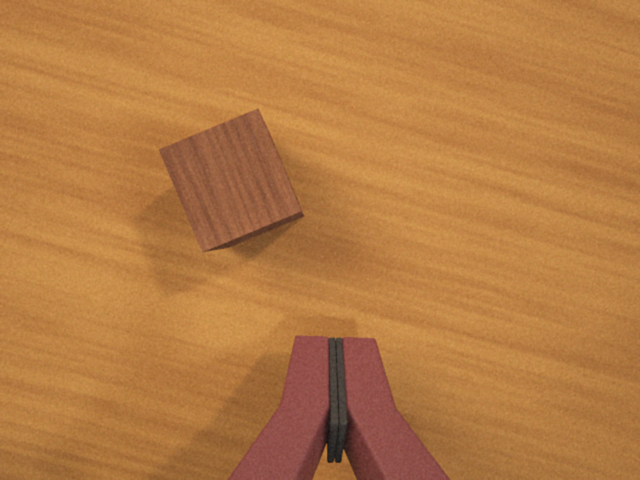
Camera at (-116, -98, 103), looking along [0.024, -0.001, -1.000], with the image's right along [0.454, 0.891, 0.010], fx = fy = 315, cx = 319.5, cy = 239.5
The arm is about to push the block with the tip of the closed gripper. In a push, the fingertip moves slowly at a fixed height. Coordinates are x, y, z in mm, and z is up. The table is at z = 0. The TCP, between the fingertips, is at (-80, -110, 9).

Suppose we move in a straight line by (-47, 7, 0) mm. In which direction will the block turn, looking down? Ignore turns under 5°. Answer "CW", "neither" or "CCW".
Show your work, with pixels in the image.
The push goes from (333, 357) to (281, 207).
In the image, it goes mostly up.
The center of mass is at (241, 187).
The push's line passes right of the center of mass.
Pushing up, right of the center of mass, turns it counterclockwise.
Answer: CCW
